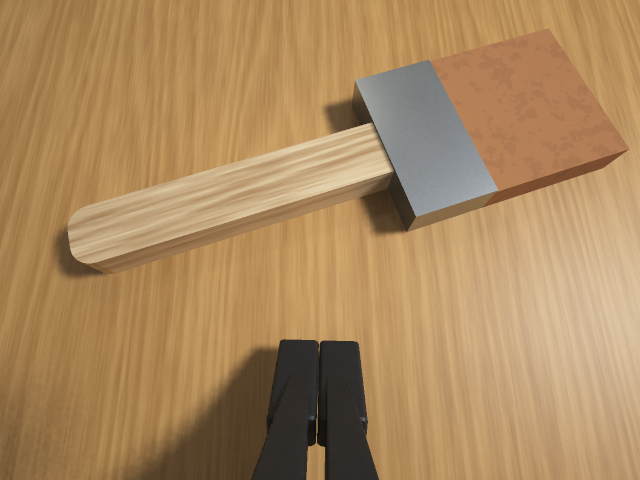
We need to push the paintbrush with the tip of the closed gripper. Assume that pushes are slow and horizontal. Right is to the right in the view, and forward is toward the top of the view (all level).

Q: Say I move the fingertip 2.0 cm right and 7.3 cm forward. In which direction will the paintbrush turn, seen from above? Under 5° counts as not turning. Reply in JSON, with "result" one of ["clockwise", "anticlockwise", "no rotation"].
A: {"result": "clockwise"}

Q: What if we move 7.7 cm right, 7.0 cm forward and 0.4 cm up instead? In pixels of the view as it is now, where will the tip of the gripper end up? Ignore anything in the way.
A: [561, 123]
